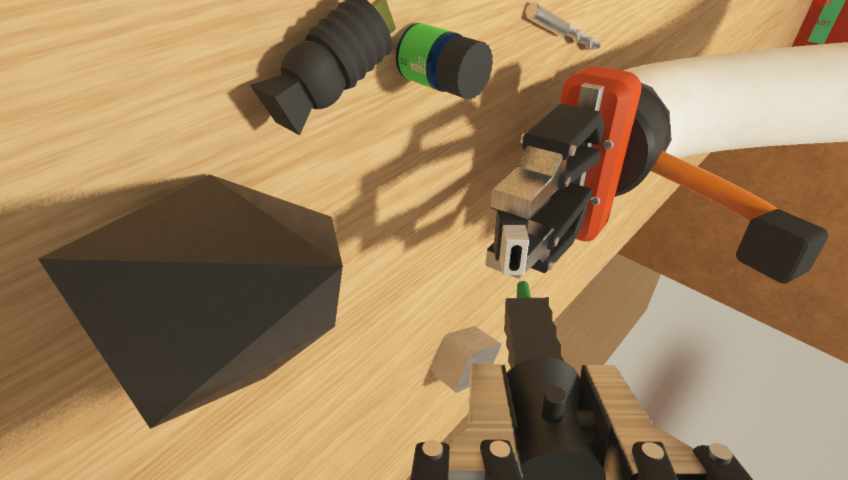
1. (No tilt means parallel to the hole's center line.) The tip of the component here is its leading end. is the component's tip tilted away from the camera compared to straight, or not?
no
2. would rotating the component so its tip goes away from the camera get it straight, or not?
yes
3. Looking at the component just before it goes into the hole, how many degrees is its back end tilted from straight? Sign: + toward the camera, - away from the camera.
-2.2°
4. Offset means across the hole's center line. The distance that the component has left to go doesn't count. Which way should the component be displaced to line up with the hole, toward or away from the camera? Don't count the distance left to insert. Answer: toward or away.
away
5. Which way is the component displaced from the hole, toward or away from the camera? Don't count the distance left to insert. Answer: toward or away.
toward
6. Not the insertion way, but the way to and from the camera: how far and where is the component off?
5.8 mm too close to the camera
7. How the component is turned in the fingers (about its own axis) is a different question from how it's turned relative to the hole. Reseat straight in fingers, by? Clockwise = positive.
+3.7°
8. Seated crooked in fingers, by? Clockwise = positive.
-3.7°
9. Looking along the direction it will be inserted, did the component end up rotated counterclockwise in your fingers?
Yes
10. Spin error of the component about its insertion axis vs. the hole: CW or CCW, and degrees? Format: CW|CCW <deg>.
CCW 3.7
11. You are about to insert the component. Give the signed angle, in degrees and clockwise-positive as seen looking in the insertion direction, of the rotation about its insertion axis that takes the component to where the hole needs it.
+3.7°
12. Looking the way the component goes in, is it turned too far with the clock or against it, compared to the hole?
Against it
